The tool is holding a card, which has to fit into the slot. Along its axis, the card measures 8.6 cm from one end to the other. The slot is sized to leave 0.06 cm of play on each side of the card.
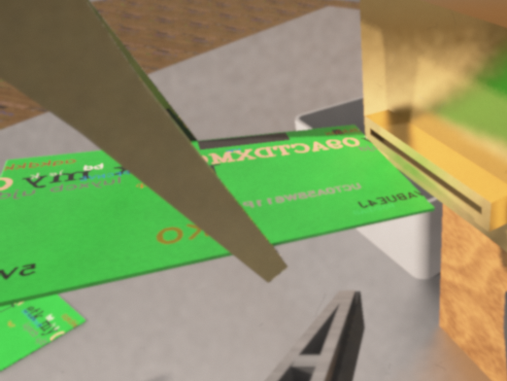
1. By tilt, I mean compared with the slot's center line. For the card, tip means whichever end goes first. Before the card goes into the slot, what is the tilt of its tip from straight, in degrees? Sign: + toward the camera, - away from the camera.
+2°
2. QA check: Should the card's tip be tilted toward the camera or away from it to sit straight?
The tip should be tilted 2° away from the camera.
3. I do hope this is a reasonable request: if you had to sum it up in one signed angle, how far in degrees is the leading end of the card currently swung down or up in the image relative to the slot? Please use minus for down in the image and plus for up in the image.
-10°
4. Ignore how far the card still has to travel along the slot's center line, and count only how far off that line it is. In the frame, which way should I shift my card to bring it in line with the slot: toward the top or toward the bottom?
bottom
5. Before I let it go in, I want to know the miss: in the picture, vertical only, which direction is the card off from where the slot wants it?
Up
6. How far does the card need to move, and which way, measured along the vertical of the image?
4.1 mm toward the bottom
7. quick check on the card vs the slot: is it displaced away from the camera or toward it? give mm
away from the camera, 3.1 mm
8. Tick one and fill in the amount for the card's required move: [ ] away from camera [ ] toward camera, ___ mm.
Toward camera, 3.1 mm
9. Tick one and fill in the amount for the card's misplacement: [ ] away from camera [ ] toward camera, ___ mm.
Away from camera, 3.1 mm
